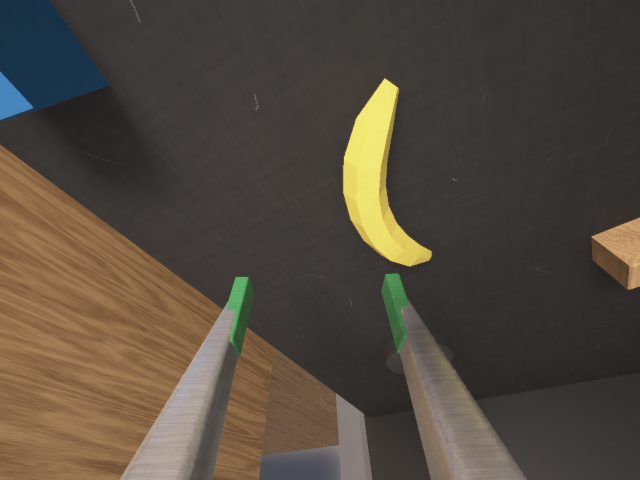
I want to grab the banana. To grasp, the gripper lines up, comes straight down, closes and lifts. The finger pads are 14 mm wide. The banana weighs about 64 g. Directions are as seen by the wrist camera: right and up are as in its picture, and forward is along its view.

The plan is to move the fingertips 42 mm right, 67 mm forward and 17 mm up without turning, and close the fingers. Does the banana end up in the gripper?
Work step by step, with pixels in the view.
Open fingertips: (320, 252) and (411, 250)
Their height above the table: 7 mm
Way in: a finger hits the banana at (418, 257).
Answer: No.
